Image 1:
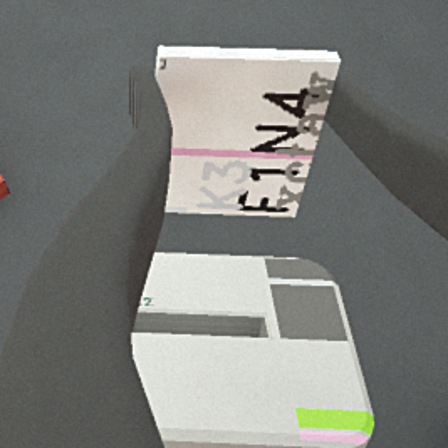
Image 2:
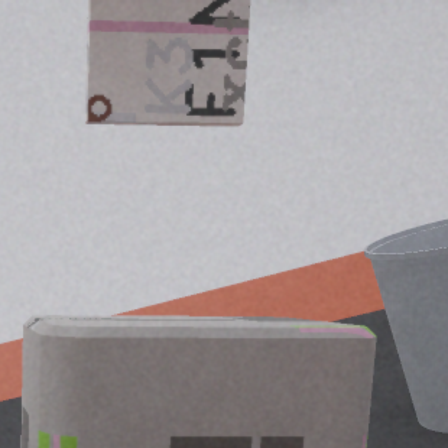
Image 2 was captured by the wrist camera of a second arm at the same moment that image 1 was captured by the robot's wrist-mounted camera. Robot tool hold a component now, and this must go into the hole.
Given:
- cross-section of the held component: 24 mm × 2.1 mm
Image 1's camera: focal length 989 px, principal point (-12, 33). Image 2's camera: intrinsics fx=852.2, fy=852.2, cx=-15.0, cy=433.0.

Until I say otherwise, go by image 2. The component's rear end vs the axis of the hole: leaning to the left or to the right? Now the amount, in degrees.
0 degrees
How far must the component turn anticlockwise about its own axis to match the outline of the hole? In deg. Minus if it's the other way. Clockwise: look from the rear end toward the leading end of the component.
0
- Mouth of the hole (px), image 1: (191, 322)
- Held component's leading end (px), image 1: (215, 209)
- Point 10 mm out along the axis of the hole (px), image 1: (198, 287)
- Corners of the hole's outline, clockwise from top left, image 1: (115, 309), (265, 315), (269, 336), (116, 329)
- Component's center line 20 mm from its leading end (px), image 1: (235, 116)
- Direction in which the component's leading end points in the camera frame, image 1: [0.00, 0.78, 0.63]
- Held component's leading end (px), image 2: (163, 124)
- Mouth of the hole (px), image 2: (155, 319)
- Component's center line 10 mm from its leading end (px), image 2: (166, 55)
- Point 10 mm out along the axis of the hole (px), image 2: (158, 255)
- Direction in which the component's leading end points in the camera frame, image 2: [-0.01, 0.98, 0.18]
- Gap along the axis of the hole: 30 mm
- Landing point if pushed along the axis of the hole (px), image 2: (155, 319)
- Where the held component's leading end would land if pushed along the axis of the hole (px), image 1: (191, 322)
